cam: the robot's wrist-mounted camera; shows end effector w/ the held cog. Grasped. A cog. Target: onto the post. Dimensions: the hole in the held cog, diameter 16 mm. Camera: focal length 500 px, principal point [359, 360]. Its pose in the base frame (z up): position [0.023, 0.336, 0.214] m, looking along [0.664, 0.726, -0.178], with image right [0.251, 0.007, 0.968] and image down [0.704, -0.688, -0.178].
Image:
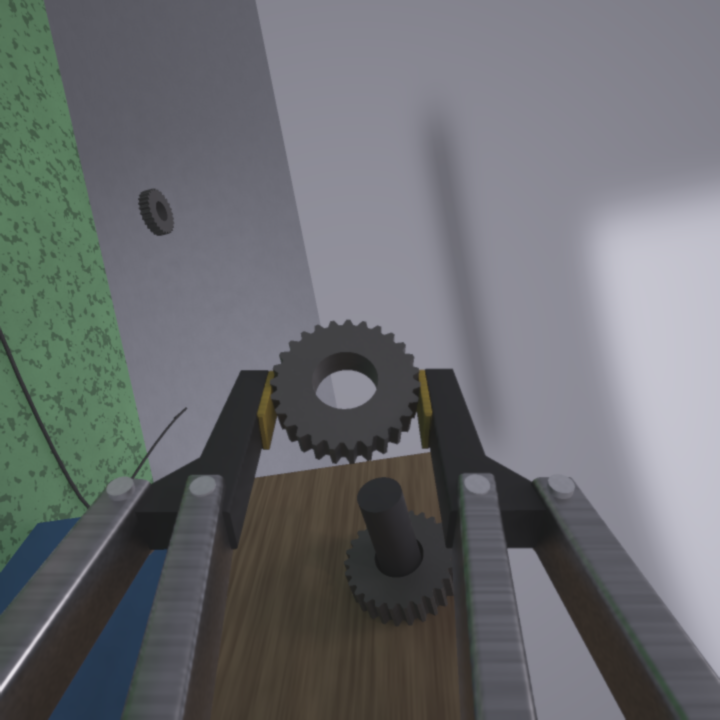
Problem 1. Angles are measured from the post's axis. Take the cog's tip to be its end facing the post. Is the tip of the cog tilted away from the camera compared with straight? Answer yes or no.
yes

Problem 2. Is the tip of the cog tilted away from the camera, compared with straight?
Yes

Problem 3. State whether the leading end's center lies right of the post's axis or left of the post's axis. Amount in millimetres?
0.3 mm left

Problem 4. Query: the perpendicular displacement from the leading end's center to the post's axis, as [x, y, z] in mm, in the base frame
[0.0, 0.0, 0.3]

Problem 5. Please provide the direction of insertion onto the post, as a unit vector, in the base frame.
[0.98, -0.21, 0.00]

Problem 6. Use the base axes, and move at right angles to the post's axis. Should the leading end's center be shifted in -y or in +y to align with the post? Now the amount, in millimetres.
0.0 mm

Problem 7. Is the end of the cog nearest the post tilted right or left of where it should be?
left

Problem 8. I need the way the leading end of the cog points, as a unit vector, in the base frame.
[0.94, 0.24, -0.23]

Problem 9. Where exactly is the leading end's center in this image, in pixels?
[346, 396]

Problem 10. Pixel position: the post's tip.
[379, 494]

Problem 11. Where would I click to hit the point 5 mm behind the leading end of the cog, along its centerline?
[345, 387]

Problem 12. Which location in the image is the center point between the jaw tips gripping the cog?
[347, 386]

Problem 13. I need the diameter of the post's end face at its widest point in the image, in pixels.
46

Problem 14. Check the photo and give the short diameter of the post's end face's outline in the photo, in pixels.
33

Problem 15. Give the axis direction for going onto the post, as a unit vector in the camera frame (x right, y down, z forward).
[0.24, 0.83, 0.50]

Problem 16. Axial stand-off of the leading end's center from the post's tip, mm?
35.7 mm

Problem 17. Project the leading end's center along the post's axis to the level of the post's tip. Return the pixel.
[378, 494]

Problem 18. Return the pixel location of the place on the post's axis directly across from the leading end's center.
[347, 396]

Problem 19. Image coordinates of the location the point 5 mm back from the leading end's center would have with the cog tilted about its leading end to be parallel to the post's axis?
[341, 381]
